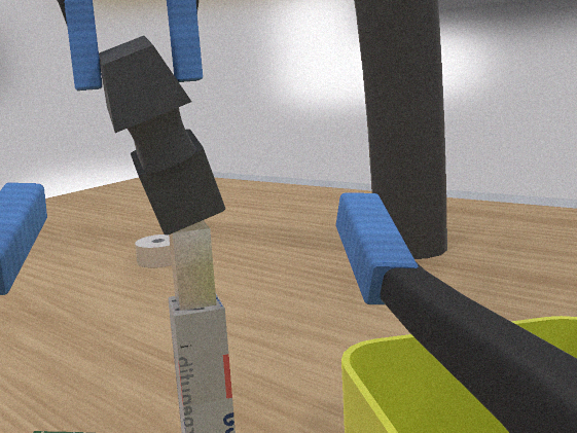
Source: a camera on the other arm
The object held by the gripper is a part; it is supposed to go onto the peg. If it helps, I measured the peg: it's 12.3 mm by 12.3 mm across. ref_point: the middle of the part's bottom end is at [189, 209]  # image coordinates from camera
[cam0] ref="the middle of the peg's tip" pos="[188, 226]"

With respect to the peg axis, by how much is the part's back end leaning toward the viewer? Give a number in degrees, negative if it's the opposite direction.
16.0
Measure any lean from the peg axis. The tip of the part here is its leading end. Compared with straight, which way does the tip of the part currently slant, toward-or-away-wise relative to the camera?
Away from the camera
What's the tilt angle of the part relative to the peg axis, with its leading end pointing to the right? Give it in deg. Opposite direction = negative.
14.8
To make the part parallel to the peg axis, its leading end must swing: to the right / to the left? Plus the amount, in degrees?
left, 14.8°
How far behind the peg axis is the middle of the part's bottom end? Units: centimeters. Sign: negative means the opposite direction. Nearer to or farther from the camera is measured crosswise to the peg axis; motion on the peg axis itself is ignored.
0.14
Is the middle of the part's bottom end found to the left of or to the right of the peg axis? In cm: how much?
right, 0.08 cm
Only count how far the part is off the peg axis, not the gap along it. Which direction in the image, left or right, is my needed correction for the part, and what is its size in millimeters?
Left, 0.8 mm
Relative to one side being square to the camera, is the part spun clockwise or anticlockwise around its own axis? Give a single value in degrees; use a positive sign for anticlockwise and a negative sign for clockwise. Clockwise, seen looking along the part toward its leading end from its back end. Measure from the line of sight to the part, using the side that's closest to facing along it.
2.2
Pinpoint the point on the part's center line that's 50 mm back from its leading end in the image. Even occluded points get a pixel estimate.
[133, 70]
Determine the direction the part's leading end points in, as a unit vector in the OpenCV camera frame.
[0.31, 0.84, 0.44]
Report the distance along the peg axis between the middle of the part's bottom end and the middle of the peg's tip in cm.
0.54 cm
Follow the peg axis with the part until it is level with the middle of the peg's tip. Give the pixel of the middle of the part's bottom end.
[190, 225]
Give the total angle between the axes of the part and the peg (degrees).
21.7°
